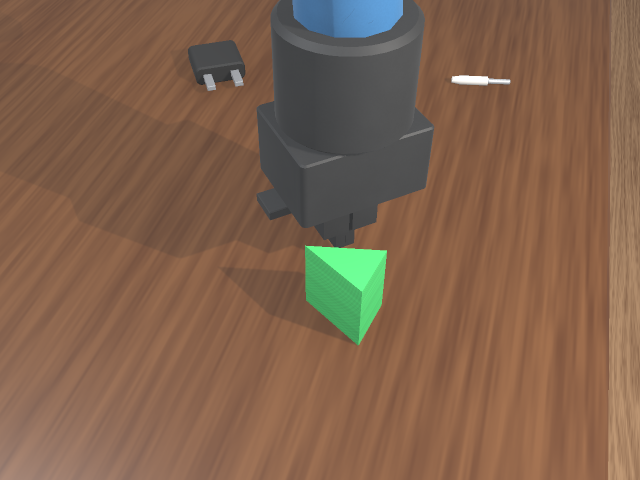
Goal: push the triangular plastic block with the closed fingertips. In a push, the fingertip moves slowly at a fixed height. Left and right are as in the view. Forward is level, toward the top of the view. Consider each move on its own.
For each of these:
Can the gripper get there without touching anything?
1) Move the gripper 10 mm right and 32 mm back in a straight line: No.
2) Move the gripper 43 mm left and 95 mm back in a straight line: No.
